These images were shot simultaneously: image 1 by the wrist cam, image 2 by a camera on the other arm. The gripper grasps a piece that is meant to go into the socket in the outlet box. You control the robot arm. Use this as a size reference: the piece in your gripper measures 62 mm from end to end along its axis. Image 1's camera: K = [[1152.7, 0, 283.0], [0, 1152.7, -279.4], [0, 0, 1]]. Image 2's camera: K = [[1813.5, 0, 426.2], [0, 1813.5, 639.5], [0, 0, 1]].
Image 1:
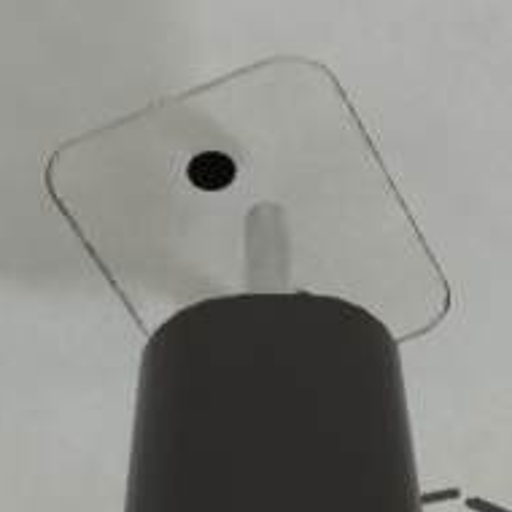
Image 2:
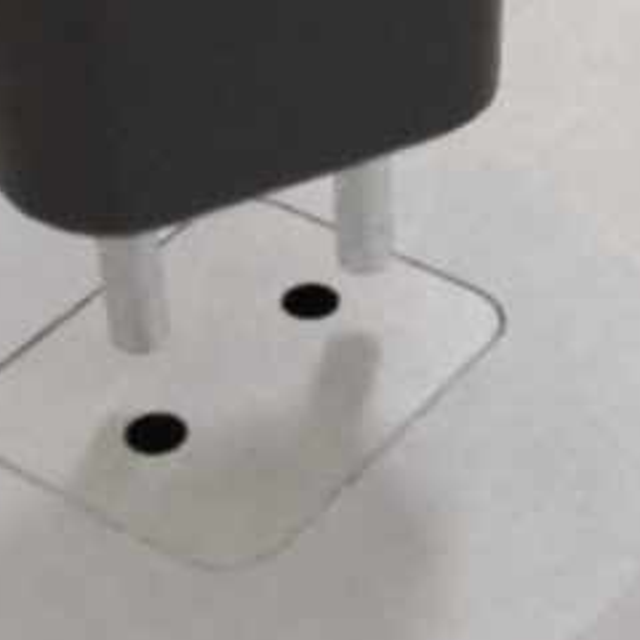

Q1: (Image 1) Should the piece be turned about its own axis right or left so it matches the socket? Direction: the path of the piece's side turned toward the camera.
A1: left

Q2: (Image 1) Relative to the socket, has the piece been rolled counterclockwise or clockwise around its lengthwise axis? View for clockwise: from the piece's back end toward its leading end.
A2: clockwise
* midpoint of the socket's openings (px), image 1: (254, 241)
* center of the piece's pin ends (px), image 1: (267, 297)
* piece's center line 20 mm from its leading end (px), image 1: (271, 499)
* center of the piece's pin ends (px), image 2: (255, 300)
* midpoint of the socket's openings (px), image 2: (236, 364)
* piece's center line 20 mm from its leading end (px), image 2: (237, 66)
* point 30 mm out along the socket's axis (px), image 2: (202, 7)
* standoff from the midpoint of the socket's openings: 4.4 mm
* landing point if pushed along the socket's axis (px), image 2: (259, 345)
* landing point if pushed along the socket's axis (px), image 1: (266, 261)
